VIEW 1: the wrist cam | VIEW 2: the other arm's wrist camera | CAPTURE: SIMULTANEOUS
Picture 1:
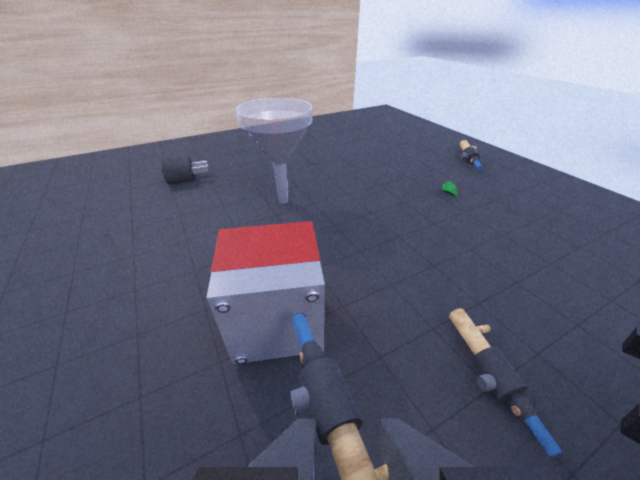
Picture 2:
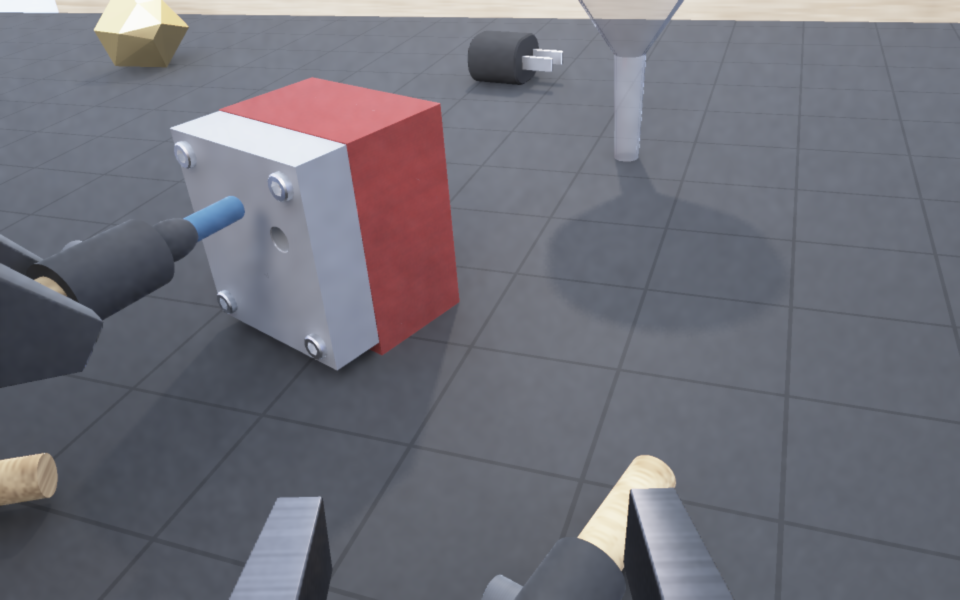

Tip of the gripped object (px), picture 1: (298, 317)
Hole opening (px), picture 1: (298, 317)
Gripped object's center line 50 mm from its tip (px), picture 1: (349, 452)
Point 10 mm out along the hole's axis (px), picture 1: (301, 336)
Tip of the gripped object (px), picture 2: (235, 207)
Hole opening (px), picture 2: (279, 239)
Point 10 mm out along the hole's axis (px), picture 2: (243, 257)
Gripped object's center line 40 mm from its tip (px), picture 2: (77, 288)
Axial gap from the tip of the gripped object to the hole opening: 9 mm
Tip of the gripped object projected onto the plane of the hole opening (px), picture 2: (267, 193)
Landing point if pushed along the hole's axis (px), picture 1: (296, 301)

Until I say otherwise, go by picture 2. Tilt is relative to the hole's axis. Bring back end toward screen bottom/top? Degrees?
Toward screen top, 3°

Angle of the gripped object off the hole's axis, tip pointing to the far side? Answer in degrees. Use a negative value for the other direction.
12

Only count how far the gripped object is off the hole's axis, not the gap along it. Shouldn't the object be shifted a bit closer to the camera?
No

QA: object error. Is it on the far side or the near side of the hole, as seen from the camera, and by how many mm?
Near side, 5 mm
